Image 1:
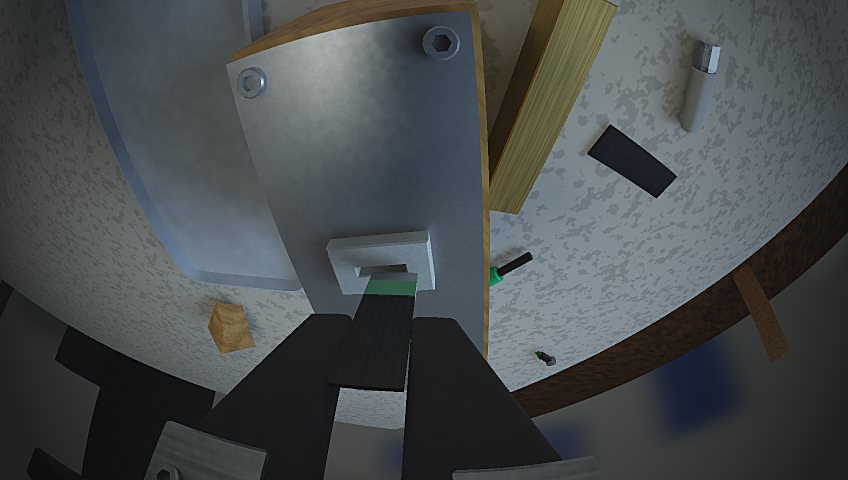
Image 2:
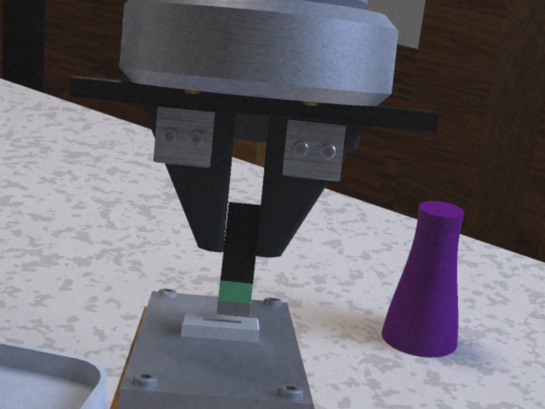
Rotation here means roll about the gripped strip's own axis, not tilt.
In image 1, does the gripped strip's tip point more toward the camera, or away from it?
Away
